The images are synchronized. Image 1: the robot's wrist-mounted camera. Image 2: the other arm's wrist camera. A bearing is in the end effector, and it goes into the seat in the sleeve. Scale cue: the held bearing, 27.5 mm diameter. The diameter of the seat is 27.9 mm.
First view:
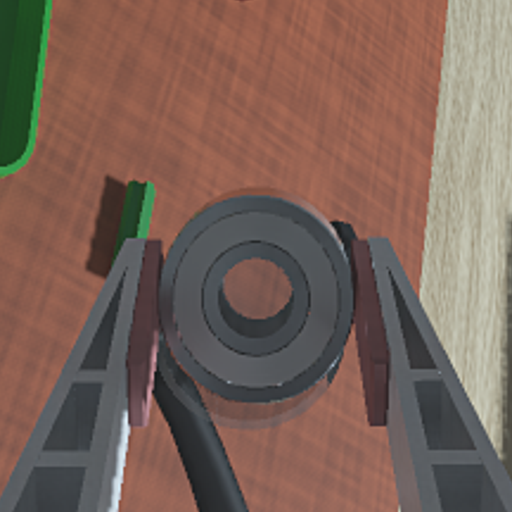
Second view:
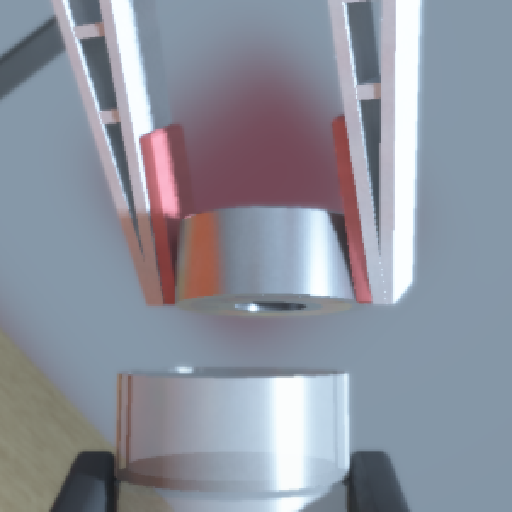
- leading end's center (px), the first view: [258, 282]
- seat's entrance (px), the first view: [248, 328]
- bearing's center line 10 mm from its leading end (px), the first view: [256, 295]
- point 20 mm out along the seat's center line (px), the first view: [248, 377]
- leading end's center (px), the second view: [270, 306]
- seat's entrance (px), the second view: [232, 372]
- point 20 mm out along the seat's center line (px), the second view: [233, 222]
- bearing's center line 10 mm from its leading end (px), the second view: [270, 237]
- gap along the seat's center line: 8.7 mm
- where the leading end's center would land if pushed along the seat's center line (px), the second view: [270, 369]
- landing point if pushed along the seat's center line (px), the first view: [257, 265]
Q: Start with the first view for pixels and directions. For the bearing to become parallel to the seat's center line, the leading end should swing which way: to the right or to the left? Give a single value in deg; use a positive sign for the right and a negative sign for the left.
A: -2
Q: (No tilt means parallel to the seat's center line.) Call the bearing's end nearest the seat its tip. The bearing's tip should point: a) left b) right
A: a
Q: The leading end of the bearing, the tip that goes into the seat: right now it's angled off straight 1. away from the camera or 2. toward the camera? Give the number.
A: 1
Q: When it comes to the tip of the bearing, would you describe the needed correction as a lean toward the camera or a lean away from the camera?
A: Toward
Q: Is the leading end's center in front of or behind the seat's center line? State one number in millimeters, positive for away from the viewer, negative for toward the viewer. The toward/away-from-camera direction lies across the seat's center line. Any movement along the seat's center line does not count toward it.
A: -9.5
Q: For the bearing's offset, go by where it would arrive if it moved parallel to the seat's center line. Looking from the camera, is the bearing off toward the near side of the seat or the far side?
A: Near side
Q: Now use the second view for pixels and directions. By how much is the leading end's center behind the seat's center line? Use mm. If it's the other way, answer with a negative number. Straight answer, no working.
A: 8.0
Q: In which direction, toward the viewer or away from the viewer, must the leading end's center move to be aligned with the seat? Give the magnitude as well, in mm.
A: toward, 8.0 mm
